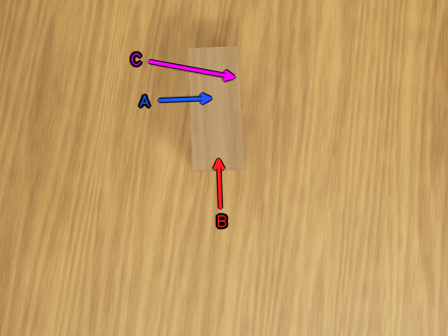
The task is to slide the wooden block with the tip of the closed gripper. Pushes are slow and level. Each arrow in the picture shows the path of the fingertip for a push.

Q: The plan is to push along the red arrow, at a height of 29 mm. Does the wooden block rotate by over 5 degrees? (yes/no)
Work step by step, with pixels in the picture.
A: The push goes from (220, 207) to (218, 160).
In the picture, it goes mostly up.
The center of mass is at (216, 111).
The push's line passes through the center of mass.
Pushing up, through the center of mass, slides it with almost no turn.
Answer: no
